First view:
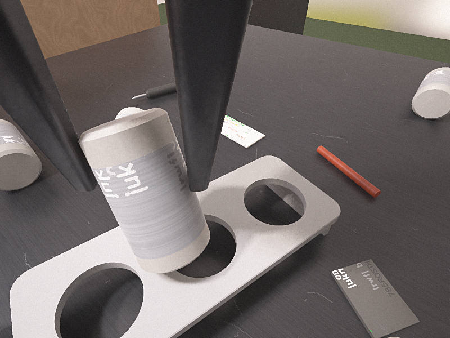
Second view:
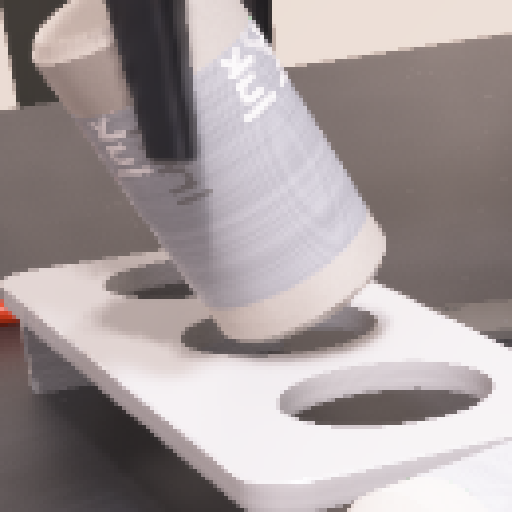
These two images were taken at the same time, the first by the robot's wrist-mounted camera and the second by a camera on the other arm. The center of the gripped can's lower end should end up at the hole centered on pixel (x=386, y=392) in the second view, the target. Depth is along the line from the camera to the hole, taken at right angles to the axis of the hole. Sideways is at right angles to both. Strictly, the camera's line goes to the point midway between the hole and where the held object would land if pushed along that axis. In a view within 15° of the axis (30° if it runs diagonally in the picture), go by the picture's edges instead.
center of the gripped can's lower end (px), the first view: (176, 248)
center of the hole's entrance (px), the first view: (100, 301)
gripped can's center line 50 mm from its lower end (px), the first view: (129, 138)
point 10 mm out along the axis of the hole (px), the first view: (92, 291)
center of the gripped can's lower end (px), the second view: (308, 290)
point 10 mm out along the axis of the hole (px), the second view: (380, 331)
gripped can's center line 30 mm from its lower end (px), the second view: (212, 143)
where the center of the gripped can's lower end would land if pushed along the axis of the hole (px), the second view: (314, 342)
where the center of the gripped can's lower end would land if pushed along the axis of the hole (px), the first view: (178, 259)

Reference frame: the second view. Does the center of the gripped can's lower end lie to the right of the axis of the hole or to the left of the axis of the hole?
left

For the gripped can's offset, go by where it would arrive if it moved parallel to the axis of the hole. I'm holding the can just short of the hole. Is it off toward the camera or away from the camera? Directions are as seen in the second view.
It's off away from the camera.

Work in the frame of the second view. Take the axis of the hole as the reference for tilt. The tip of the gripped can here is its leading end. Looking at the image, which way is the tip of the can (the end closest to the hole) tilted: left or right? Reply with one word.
right

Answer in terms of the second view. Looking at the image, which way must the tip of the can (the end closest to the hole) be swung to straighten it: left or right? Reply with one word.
left

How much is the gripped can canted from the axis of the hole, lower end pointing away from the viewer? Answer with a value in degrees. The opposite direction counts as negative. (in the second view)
+11.4
